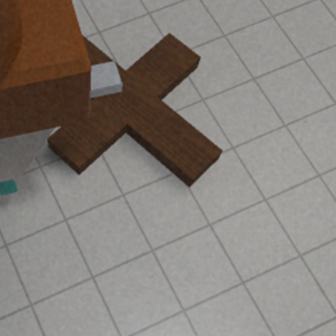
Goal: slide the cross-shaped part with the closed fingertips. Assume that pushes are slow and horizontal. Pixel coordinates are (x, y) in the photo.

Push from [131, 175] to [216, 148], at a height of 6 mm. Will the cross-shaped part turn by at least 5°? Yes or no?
Yes
